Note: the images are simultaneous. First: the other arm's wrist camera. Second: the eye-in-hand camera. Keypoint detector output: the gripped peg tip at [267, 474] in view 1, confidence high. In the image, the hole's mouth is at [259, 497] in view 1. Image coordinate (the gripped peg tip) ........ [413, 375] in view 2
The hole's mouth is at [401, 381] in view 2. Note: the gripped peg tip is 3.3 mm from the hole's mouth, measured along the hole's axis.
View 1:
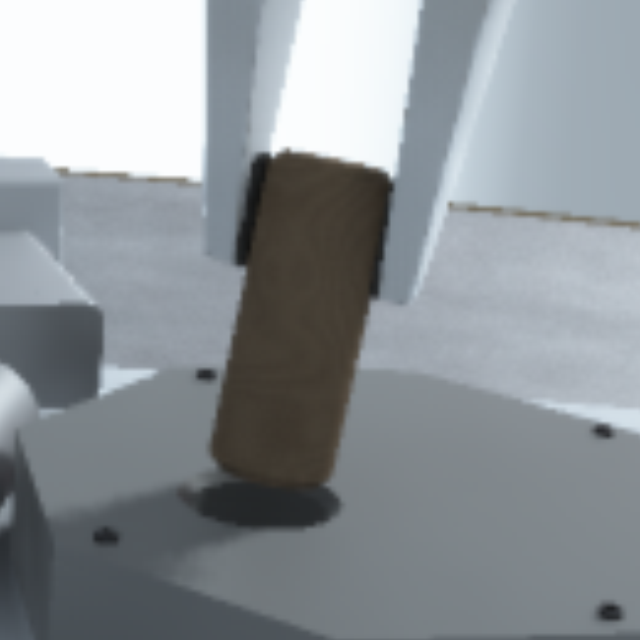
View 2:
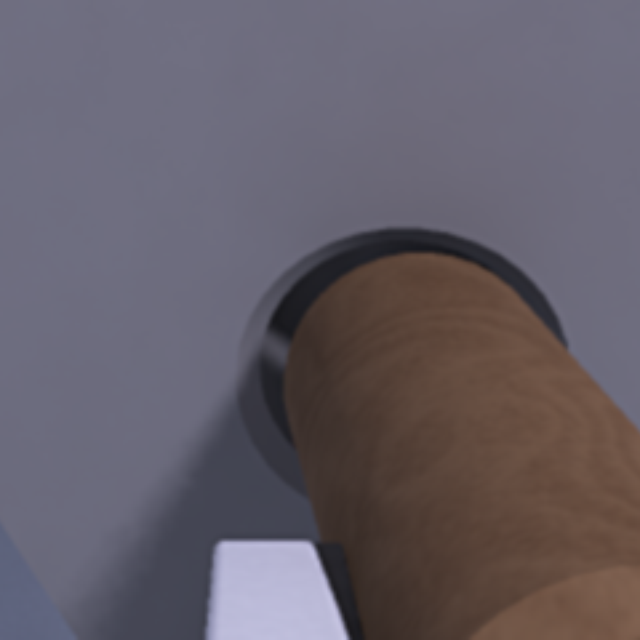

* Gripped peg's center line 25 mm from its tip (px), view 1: [299, 329]
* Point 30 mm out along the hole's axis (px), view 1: [276, 324]
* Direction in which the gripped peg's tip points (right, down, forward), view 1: [-0.19, 0.95, 0.23]
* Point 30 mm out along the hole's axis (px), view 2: [453, 633]
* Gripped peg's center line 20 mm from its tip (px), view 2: [471, 483]
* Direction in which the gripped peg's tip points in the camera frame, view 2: [0.00, -0.09, 1.00]
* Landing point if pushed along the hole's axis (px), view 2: [408, 355]
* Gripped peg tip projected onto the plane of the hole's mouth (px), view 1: [265, 493]

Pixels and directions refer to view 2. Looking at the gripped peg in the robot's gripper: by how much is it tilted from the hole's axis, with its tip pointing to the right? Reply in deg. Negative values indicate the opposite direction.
-6

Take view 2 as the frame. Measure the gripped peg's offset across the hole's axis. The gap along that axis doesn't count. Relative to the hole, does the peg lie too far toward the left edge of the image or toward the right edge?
It lies too far toward the right edge.

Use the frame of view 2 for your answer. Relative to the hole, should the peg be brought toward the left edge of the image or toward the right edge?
It should be brought toward the left edge.

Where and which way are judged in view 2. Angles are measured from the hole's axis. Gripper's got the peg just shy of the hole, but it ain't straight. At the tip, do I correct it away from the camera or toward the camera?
Toward

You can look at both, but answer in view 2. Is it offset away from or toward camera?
Toward

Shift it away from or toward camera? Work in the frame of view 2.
Away

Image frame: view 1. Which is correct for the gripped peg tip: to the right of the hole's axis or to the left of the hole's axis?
Right

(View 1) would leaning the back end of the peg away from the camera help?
no

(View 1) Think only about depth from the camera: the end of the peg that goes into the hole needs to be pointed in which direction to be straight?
Away from the camera

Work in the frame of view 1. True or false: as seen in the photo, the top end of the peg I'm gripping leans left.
False

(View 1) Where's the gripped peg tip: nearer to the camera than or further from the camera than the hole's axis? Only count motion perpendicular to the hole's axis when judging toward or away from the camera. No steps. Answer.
Further

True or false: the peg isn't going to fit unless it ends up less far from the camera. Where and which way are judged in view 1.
True
